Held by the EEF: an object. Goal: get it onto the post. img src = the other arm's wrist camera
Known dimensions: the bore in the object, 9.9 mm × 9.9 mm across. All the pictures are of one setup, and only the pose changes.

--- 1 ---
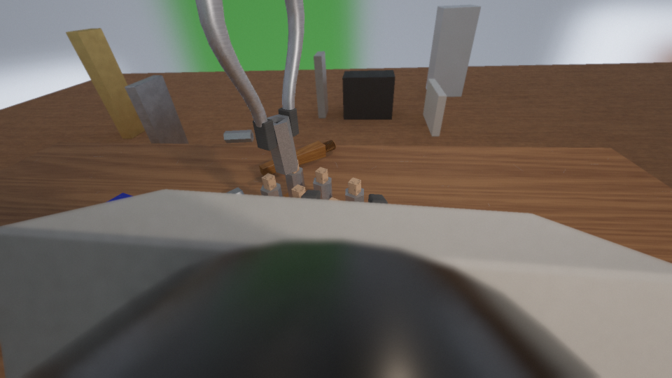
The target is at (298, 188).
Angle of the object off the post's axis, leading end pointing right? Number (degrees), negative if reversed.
2.8

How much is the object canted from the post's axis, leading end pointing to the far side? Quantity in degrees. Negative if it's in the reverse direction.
2.4

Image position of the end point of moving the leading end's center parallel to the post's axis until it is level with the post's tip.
(291, 189)

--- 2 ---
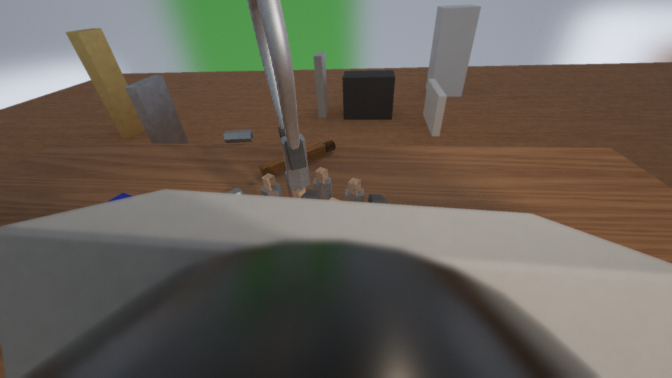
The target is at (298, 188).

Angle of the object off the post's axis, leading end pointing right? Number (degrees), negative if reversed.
-0.2

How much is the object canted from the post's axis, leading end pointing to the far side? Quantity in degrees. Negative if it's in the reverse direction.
3.0

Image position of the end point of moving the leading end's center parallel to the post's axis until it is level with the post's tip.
(299, 188)

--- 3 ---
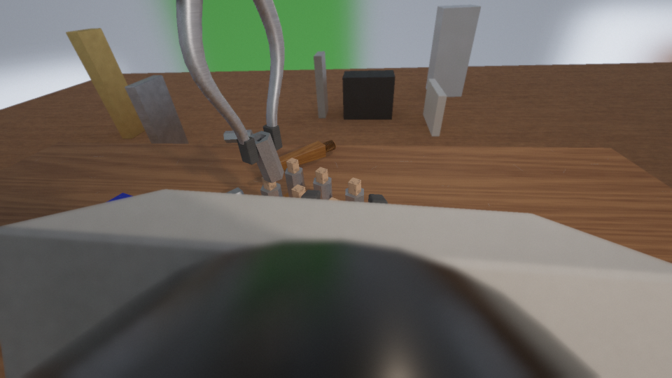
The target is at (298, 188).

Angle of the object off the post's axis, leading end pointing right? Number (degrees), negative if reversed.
7.8

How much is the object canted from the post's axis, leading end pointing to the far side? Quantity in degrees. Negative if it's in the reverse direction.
6.7

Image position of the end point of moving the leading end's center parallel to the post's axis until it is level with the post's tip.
(274, 177)

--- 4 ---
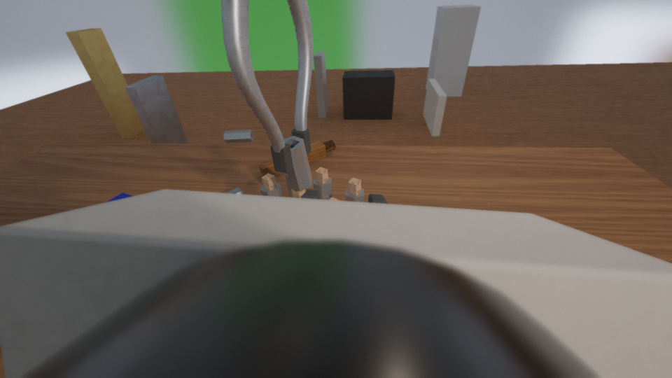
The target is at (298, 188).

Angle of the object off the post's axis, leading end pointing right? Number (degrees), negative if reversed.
5.4

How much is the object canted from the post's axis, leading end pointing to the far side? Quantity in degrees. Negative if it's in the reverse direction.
9.4

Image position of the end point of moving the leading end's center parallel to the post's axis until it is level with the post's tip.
(302, 187)

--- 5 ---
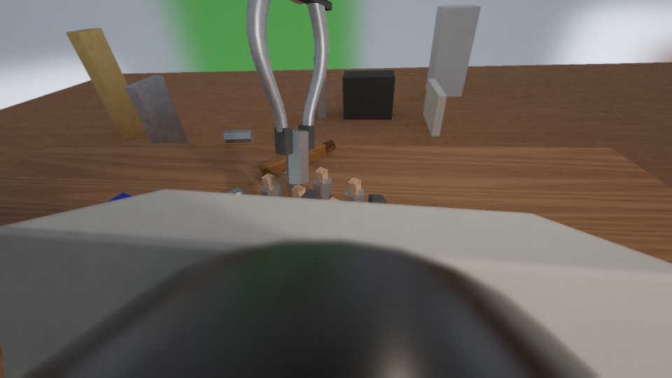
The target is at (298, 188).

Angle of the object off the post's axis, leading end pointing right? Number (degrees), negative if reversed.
-7.0

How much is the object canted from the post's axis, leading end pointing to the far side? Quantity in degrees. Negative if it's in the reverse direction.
-17.1

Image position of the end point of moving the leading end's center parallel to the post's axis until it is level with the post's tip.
(298, 188)

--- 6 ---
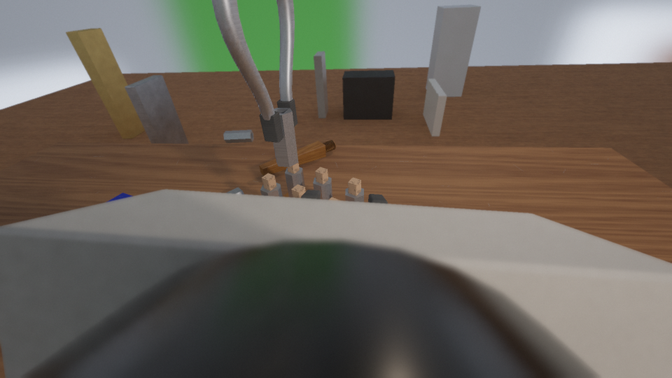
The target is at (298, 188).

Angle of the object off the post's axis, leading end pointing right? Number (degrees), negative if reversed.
-1.0

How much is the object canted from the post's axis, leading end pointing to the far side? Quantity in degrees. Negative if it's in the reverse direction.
-2.4

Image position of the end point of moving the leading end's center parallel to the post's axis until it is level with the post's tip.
(291, 185)

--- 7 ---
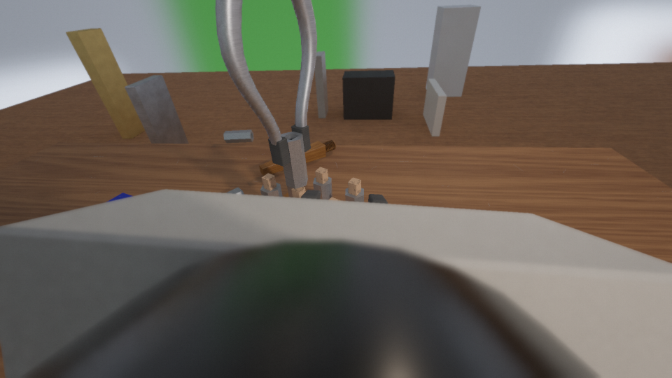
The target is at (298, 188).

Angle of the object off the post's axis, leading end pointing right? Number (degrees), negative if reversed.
0.0

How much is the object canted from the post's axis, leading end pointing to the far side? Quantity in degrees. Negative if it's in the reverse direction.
0.0

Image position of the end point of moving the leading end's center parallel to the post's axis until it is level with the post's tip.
(298, 188)

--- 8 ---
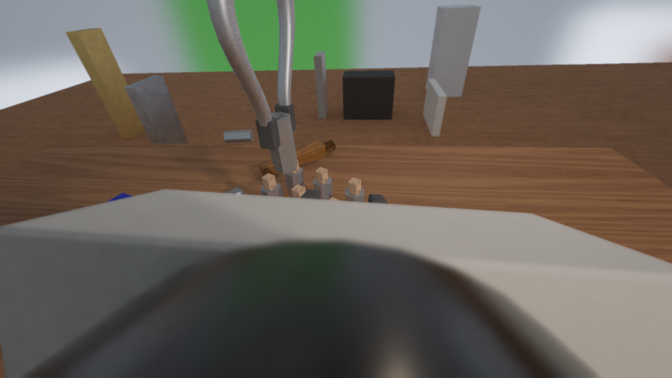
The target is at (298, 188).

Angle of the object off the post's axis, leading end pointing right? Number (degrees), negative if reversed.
1.3

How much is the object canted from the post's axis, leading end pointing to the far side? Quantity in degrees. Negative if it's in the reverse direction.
1.5

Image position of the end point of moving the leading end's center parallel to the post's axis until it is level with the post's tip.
(290, 192)
